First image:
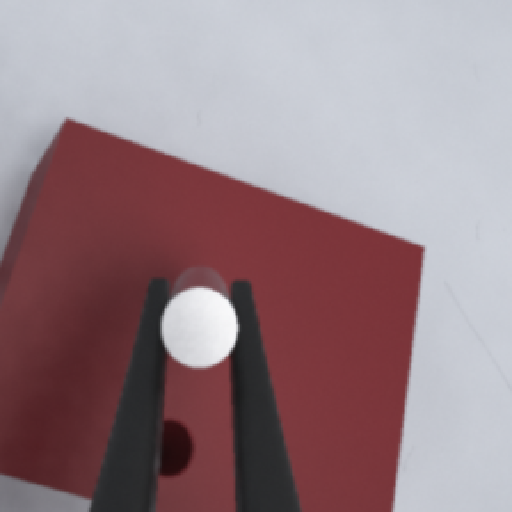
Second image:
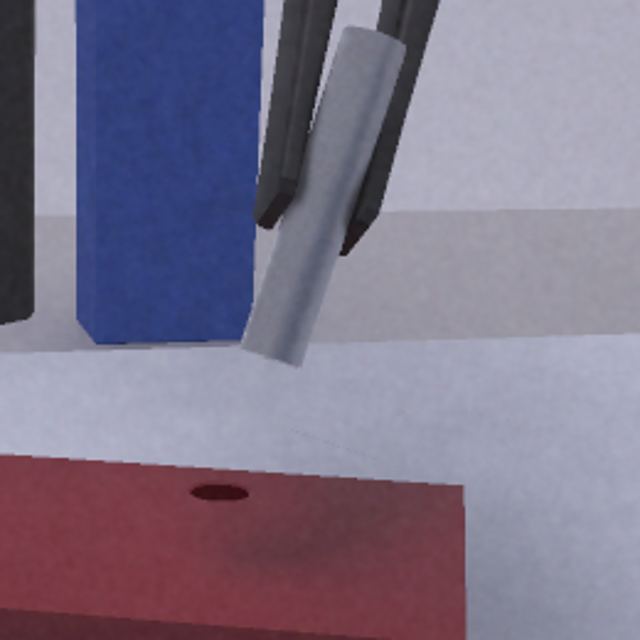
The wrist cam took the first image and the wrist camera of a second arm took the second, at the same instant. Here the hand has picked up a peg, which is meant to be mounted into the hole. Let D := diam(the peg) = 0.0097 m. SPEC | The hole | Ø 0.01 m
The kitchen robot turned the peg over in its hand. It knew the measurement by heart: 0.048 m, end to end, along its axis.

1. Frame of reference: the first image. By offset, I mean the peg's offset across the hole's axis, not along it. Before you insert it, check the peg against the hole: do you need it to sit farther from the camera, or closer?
Closer
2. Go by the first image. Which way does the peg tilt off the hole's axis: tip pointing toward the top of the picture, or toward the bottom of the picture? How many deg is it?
up, 9.3°
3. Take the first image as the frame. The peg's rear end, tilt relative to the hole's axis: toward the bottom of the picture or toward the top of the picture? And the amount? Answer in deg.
down, 9.3°
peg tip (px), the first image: (199, 293)
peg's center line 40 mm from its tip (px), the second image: (356, 94)
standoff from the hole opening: 29.0 mm
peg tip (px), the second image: (270, 358)
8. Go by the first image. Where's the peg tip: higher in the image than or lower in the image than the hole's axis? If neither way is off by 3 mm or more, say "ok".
higher
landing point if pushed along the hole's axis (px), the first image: (155, 312)
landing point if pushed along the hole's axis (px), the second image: (262, 543)
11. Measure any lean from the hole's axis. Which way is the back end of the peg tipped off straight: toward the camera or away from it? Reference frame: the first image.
The back end is tipped toward the camera.
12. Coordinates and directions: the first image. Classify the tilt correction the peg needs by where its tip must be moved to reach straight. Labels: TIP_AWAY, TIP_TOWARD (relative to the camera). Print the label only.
TIP_TOWARD
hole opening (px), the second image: (219, 491)
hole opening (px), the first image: (169, 447)
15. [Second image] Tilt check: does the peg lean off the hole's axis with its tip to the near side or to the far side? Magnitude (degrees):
near side, 15.8°
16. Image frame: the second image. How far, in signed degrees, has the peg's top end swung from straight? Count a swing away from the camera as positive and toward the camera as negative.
+15.8°
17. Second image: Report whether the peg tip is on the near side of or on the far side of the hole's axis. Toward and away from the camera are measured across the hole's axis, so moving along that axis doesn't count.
near side
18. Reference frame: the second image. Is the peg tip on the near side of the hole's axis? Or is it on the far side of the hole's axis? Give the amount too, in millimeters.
near side, 24.8 mm
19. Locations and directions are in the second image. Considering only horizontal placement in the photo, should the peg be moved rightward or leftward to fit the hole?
It should be moved leftward.
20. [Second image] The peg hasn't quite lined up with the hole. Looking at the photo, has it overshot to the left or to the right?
It has overshot to the right.
